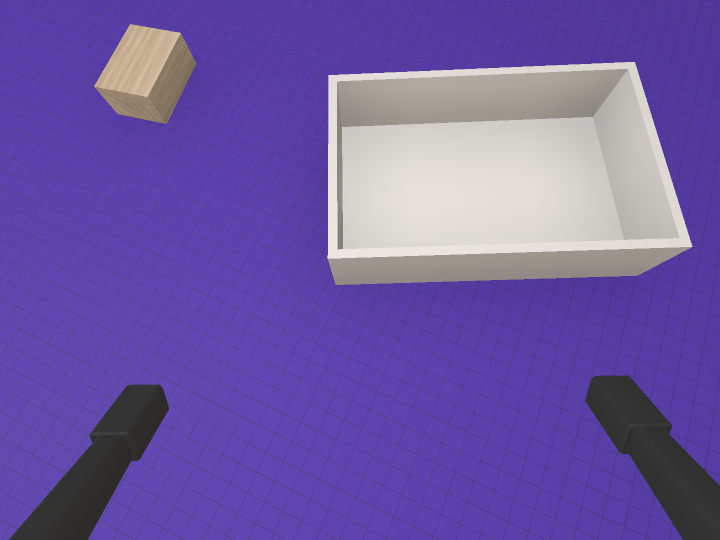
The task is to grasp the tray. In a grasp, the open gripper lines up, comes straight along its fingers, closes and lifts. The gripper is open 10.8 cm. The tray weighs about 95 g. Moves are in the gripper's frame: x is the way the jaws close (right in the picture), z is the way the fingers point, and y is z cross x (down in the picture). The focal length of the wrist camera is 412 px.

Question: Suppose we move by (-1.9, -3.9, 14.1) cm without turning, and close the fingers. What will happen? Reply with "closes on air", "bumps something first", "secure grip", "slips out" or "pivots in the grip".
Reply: secure grip
